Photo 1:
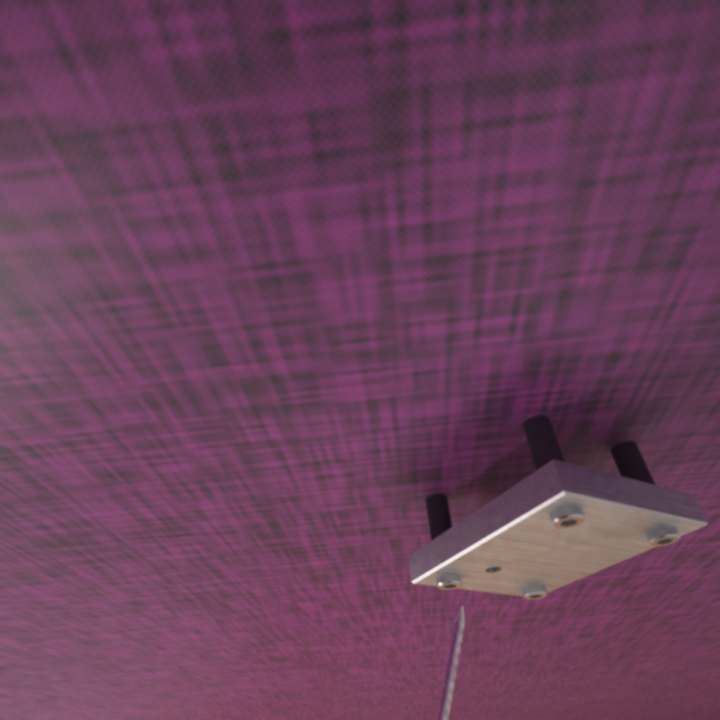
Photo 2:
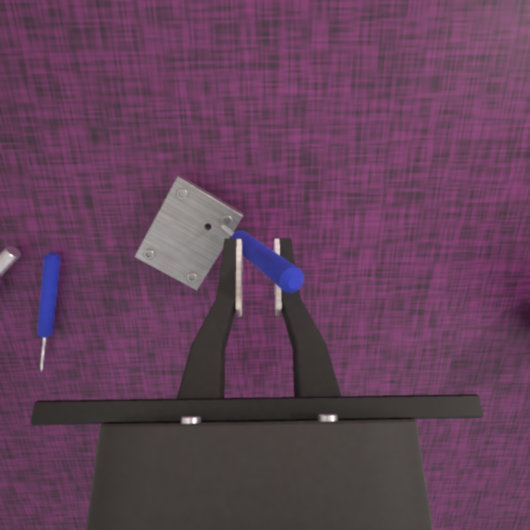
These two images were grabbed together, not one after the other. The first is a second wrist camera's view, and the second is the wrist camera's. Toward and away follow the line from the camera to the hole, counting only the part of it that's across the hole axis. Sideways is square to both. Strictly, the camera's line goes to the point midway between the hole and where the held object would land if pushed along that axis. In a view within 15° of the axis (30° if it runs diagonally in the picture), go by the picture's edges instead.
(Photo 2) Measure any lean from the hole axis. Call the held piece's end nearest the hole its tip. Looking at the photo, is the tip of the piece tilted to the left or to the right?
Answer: To the left.
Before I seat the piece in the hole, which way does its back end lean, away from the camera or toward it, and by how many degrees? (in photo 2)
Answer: Toward the camera, by 10.5 degrees.
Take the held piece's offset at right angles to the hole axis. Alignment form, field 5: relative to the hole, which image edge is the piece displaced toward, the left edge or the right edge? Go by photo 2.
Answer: Right edge
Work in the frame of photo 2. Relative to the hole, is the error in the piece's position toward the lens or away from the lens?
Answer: Toward the lens
